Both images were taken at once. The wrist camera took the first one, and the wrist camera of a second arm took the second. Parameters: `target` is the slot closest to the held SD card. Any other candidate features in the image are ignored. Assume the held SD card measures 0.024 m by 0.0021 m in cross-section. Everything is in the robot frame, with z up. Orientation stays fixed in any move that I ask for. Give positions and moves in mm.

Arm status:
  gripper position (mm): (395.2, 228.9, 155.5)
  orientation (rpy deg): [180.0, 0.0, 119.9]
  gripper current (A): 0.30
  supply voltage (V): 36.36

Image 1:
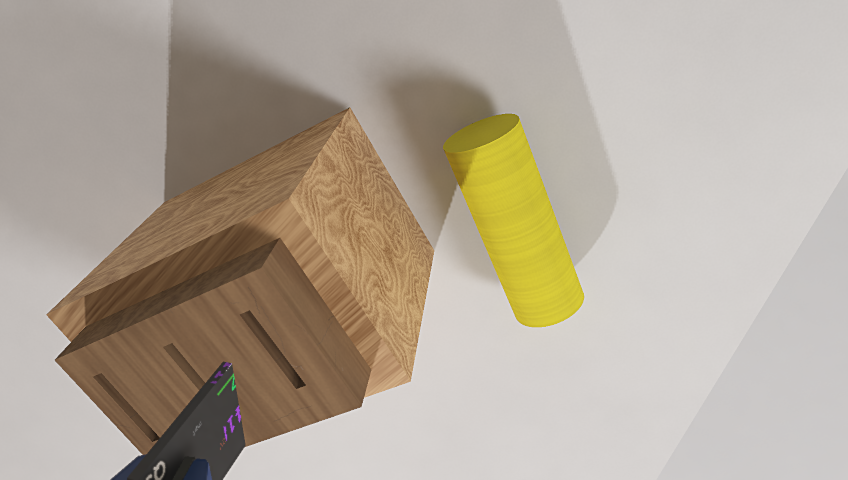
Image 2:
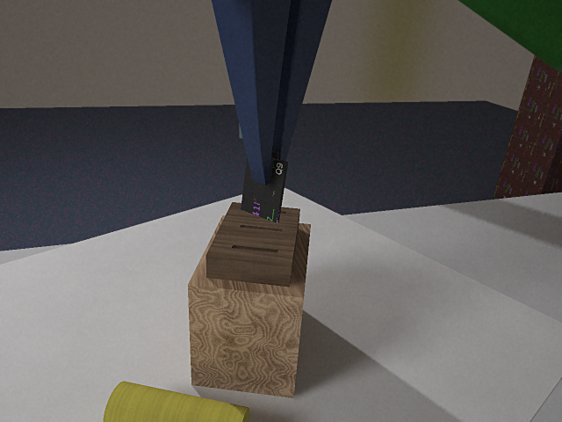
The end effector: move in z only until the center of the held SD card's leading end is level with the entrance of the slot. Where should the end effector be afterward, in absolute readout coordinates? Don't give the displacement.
(395.2, 228.9, 136.3)
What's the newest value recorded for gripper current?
0.30 A
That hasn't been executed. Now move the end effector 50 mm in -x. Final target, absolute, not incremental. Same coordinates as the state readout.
(345.2, 228.9, 155.5)
